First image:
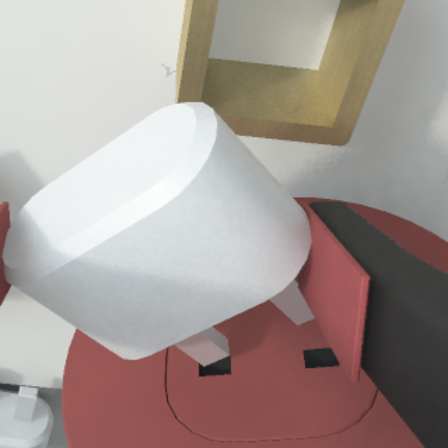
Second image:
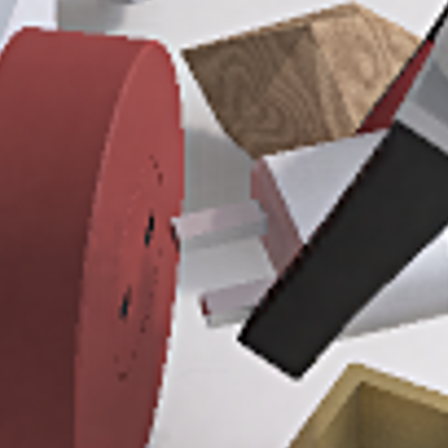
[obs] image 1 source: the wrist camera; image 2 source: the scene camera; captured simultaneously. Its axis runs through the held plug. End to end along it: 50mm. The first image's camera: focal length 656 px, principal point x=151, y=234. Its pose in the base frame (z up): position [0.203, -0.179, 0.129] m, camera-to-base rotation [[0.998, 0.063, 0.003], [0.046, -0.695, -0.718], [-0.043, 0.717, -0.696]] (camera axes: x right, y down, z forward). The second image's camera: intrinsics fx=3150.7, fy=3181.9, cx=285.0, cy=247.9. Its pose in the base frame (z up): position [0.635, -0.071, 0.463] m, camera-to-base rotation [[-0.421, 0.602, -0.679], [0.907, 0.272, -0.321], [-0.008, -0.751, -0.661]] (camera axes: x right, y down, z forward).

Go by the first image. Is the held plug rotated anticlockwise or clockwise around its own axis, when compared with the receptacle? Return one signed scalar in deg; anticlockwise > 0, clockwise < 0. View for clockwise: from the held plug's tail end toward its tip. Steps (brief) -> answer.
Across its tip, its midline runs from x=204, y=359 to x=326, y=305
Matched to the receptacle, that would run from x=204, y=356 to x=327, y=308
So it's rolled about 3° anticlockwise
Answer: +3
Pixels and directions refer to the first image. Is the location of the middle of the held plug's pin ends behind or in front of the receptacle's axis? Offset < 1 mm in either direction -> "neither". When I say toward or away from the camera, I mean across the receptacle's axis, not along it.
neither
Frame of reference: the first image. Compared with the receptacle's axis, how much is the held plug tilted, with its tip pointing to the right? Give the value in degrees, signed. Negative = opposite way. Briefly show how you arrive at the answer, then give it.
Tip at x=262, y=333
30 mm back along its center line: x=169, y=254
If it were straight, that would be at x=246, y=228
The difference has a component of 81.3 px to the left
At about 5.9 px/mm, that's 81.3 / 5.9 = 13.8 mm
Its tail end leans asin(13.8 / 30) = 27° that way, so its tip points to the right
Answer: +27
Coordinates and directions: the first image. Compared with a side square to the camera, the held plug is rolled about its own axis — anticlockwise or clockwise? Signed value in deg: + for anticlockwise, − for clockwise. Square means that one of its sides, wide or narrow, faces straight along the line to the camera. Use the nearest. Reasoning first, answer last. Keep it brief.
Across its tip, its midline runs from x=204, y=359 to x=326, y=305
Square to the camera, that would run from x=216, y=388 to x=308, y=279
So it's rolled about 33° clockwise
Answer: -33
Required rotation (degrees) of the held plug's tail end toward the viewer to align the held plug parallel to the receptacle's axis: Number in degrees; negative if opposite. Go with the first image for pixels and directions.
0
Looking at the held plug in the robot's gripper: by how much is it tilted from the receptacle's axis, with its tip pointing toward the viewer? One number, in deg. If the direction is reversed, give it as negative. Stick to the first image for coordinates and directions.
0
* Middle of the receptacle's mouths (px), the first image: x=267, y=362
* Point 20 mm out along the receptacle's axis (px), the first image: x=258, y=303
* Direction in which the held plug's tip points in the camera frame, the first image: [0.63, 0.54, 0.55]
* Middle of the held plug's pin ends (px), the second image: x=188, y=273
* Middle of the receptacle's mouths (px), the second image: x=137, y=267
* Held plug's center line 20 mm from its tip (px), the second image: x=286, y=251
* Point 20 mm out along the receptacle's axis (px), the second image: x=237, y=279
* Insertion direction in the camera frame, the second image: [-0.98, -0.11, 0.14]
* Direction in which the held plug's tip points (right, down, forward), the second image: [-0.96, 0.22, -0.20]
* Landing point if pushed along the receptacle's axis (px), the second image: x=137, y=267
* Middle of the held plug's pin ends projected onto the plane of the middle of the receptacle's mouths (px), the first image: x=267, y=362
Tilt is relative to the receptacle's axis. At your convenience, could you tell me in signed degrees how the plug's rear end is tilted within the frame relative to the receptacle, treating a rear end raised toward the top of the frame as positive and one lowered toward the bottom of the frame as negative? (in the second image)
+19°
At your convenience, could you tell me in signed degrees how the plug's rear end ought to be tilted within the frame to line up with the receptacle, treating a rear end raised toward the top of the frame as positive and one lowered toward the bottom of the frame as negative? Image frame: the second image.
-19°
